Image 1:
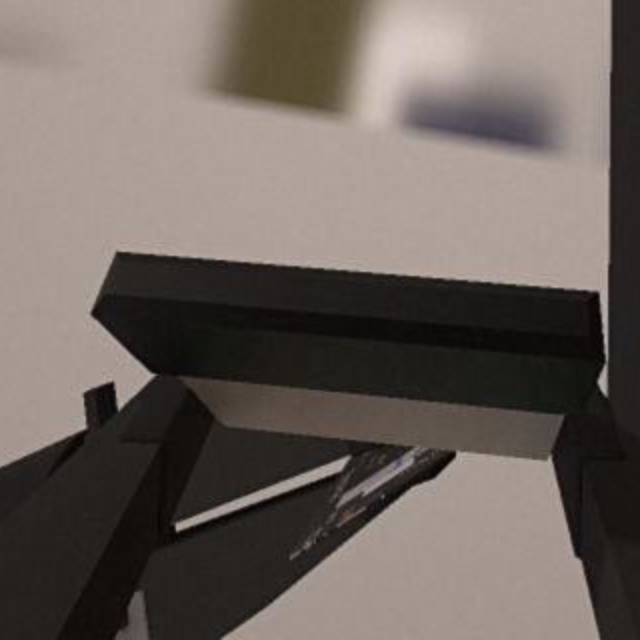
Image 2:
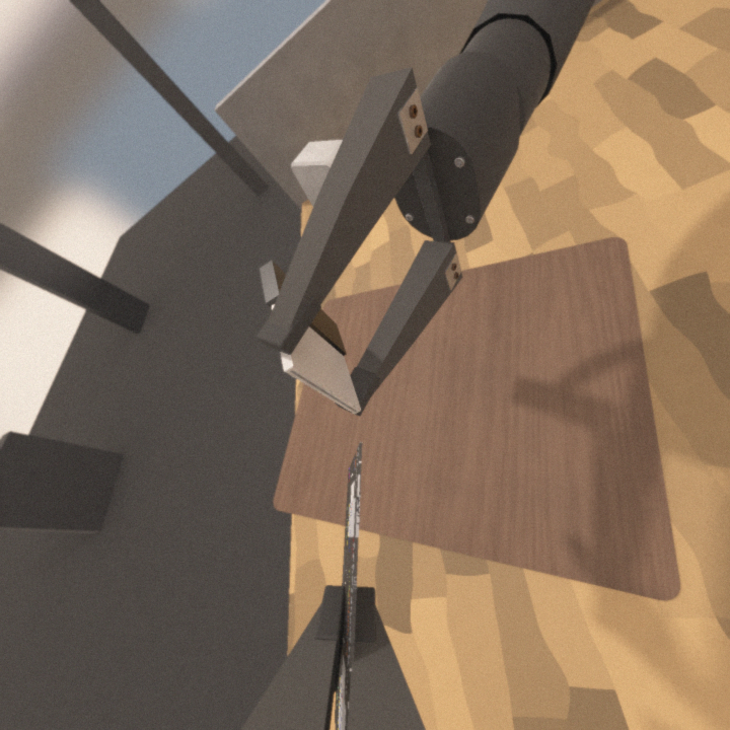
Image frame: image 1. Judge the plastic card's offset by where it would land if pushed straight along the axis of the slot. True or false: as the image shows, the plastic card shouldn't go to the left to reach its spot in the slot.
False

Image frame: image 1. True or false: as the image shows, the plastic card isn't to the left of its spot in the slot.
True

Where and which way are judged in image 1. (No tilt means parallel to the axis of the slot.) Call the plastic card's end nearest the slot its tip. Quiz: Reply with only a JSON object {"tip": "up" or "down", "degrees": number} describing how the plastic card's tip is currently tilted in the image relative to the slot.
{"tip": "down", "degrees": 20}

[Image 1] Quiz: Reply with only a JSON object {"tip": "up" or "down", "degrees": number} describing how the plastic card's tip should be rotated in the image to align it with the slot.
{"tip": "up", "degrees": 20}

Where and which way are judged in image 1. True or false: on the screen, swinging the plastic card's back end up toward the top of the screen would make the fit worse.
True

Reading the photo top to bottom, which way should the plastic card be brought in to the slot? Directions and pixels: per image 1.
Toward the top
